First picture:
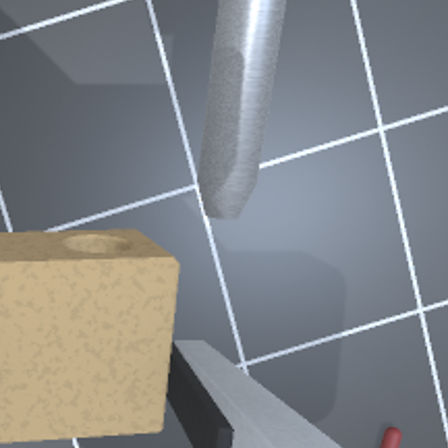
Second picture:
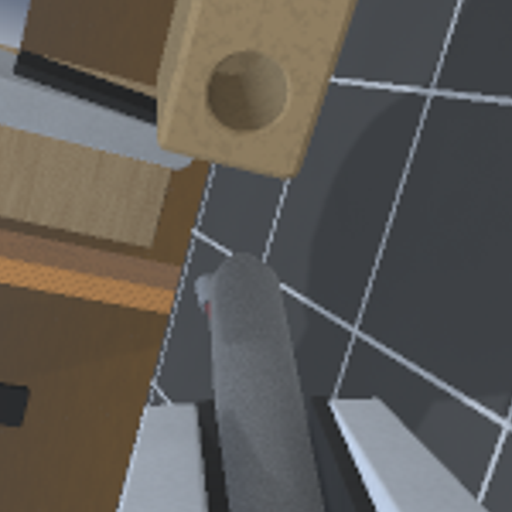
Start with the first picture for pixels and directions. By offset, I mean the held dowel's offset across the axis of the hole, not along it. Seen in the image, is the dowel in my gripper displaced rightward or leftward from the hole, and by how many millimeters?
Rightward, 23.4 mm

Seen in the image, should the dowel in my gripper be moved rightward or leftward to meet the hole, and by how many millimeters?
Leftward, 23.4 mm

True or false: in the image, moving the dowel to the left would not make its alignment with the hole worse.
True

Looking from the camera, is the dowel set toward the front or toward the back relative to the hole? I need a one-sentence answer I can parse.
It is set toward the back.

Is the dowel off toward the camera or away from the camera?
away from the camera
